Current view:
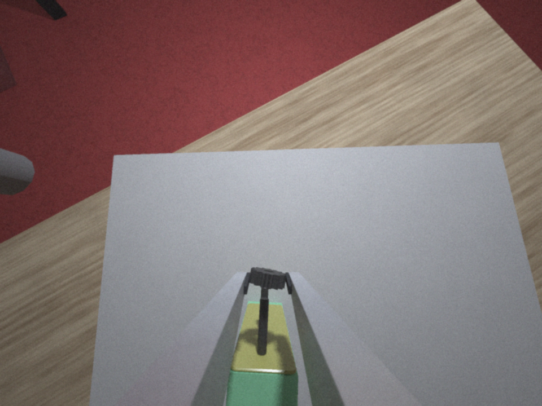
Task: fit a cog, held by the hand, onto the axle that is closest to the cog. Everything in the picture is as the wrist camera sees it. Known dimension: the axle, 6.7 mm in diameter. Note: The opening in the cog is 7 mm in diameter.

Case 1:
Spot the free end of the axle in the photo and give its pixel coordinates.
(264, 298)

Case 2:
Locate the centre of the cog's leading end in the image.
(266, 284)

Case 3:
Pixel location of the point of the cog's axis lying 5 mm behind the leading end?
(267, 277)

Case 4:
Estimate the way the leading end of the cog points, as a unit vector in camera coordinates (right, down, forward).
[-0.18, 0.97, -0.19]

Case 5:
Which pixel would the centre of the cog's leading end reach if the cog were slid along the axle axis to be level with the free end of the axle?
(265, 300)

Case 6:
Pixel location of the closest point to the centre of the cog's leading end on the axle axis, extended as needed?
(265, 283)

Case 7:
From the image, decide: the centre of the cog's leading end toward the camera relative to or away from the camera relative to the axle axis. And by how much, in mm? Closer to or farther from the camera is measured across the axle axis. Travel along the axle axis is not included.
Can't tell exactly from this view: probably between 6 mm toward and 4 mm away. A closer look or another angle would help.

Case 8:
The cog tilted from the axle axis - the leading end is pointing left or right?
left

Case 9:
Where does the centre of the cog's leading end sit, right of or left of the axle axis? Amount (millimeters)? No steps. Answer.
right, 1 mm

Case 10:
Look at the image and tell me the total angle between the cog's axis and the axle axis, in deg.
7°
